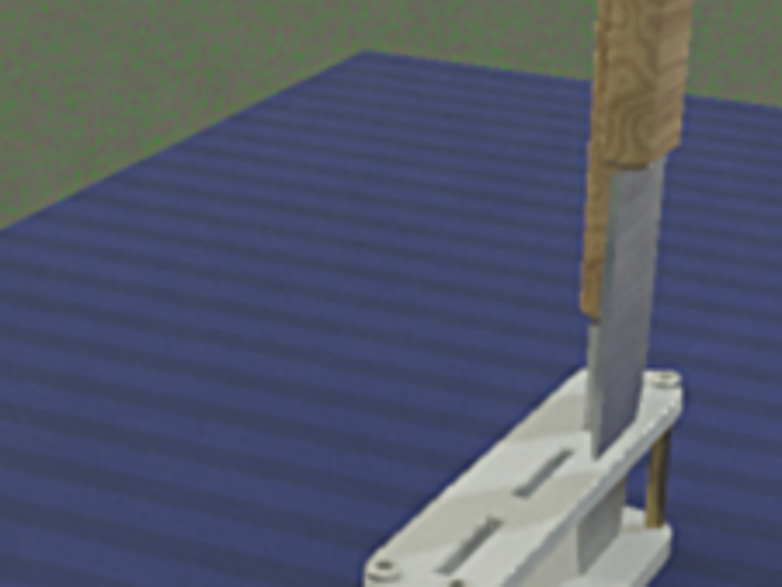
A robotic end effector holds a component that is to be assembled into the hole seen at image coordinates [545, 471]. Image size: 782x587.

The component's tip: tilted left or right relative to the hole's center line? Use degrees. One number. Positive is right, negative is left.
-1

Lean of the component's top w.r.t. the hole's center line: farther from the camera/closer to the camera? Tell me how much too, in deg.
closer, 1 degree

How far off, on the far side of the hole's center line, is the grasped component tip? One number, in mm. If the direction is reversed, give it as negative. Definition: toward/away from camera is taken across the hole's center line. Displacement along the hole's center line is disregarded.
-5.0

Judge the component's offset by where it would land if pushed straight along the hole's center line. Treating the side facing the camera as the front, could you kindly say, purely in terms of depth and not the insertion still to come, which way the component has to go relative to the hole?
Toward the back

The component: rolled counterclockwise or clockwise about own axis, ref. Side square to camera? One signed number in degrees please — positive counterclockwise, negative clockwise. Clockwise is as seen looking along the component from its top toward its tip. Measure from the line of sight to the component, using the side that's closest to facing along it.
-19
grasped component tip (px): (614,440)
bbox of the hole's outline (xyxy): [512, 446, 575, 497]
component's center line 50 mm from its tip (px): (634,219)
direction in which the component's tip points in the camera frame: [-0.06, 0.95, 0.31]
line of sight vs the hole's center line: 64 degrees
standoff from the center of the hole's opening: 10.7 mm
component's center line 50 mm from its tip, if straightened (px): (629,217)
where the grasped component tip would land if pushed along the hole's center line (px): (611,486)
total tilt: 1 degree
